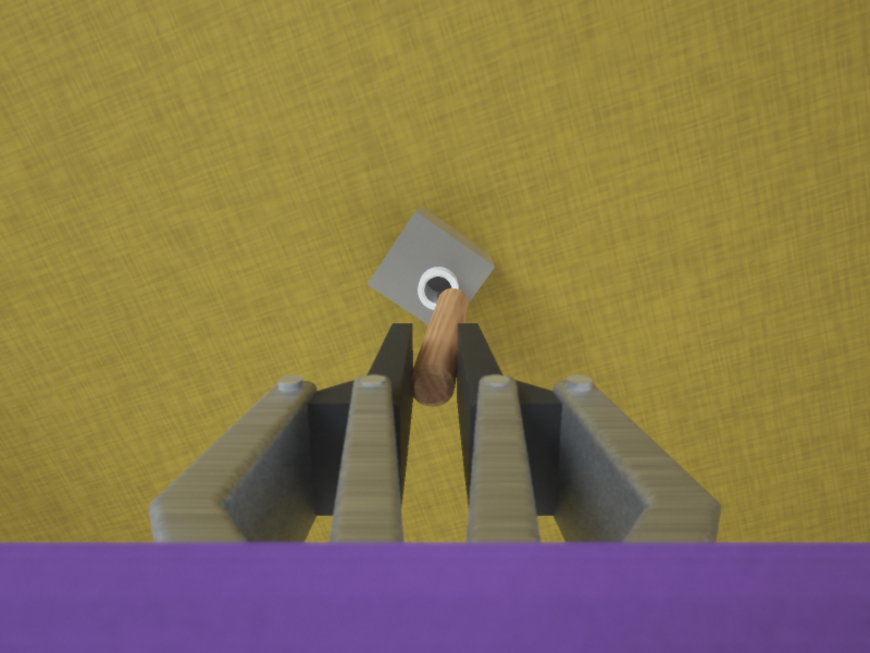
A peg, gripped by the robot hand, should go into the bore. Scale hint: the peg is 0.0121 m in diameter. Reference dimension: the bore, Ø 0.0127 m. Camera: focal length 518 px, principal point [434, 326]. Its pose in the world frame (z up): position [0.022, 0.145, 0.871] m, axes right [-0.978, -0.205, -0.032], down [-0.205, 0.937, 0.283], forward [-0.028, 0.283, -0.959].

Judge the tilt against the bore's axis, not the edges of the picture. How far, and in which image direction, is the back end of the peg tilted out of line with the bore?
4° to the left

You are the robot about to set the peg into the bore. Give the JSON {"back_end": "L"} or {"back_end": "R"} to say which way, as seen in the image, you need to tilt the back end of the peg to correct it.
{"back_end": "R"}

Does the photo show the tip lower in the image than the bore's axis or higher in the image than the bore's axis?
higher

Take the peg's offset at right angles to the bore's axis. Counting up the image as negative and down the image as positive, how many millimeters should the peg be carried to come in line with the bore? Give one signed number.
+2 mm

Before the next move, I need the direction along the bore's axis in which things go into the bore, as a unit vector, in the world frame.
[0.00, 0.00, -1.00]

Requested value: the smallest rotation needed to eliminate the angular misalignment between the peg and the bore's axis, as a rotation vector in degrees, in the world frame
[4, -4, 0]

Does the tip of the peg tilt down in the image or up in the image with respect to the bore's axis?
up

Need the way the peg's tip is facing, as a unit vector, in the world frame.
[-0.06, -0.06, -1.00]

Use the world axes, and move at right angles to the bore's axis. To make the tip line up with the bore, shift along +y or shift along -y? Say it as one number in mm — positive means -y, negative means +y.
-3

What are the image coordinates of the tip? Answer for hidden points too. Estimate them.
[453, 301]

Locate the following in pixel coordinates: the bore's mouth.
[438, 290]

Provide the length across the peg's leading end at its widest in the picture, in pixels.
21 px

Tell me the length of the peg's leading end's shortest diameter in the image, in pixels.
20 px

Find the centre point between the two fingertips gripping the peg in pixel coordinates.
[434, 361]

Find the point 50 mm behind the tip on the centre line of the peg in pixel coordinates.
[441, 347]

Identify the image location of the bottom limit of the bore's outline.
[438, 304]

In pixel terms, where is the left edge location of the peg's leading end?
[442, 301]

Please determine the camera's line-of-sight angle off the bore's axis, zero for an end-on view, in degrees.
13°

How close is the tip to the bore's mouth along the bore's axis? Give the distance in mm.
Unclear when looking along the axis: about 23 to 48 mm. A look from the side would help.

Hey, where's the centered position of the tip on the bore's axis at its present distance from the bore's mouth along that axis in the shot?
[436, 305]

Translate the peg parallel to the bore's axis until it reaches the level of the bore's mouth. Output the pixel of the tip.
[453, 287]

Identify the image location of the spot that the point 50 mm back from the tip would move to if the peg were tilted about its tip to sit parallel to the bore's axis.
[453, 340]
